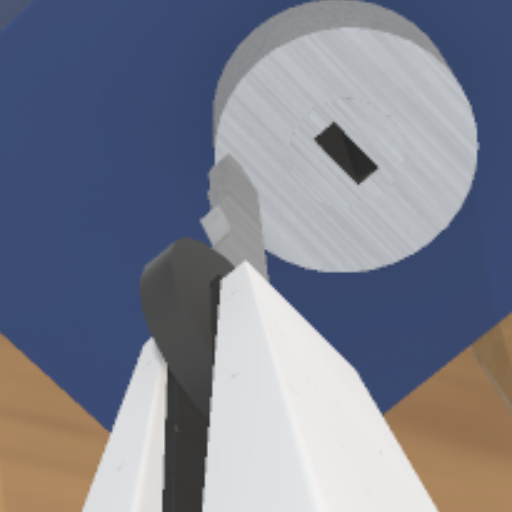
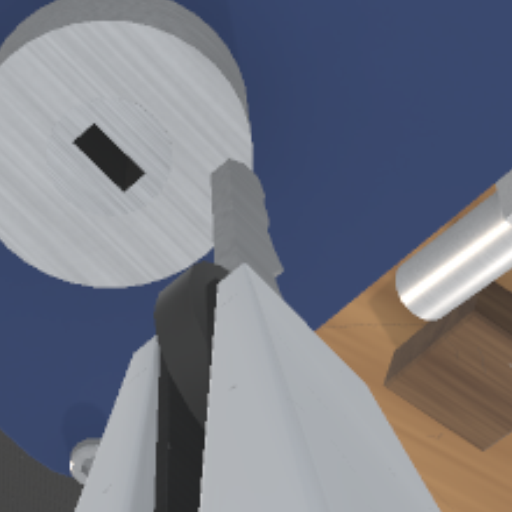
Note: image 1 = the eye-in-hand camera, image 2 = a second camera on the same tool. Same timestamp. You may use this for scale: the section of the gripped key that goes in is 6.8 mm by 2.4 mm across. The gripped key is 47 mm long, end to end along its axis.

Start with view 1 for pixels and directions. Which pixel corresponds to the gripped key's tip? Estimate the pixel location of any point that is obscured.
[227, 166]
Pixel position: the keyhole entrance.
[346, 153]
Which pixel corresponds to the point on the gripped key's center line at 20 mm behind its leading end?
[232, 251]
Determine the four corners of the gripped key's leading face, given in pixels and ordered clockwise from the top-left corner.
[212, 167], [228, 153], [241, 166], [225, 180]
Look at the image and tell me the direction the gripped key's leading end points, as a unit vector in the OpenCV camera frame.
[0.00, -0.26, 0.96]
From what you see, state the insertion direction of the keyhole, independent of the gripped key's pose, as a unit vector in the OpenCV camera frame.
[0.00, -0.26, 0.96]
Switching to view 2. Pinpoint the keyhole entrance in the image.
[109, 157]
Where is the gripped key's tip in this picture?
[242, 177]
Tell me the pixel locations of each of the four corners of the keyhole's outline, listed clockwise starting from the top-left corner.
[72, 142], [94, 122], [145, 173], [124, 192]
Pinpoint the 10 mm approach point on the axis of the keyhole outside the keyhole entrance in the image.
[103, 199]
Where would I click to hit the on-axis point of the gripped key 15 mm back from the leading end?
[249, 246]
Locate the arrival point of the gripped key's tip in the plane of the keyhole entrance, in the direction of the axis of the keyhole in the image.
[240, 160]
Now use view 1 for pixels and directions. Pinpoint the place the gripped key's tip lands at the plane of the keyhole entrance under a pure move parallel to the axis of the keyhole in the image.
[225, 151]
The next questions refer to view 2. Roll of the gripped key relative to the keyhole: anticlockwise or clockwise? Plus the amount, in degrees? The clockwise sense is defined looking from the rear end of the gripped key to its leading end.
clockwise, 1°
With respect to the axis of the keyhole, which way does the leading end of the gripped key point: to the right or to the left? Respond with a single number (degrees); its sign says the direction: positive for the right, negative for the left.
0
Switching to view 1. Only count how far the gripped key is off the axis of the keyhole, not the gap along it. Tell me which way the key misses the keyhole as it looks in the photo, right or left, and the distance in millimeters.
Left, 13 millimeters
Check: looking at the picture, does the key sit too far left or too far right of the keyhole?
Too far left
